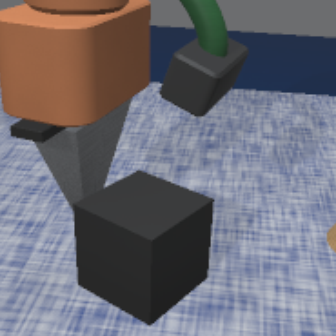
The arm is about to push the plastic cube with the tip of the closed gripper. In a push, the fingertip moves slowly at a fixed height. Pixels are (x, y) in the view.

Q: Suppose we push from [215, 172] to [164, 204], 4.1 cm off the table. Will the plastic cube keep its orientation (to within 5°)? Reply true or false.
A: true
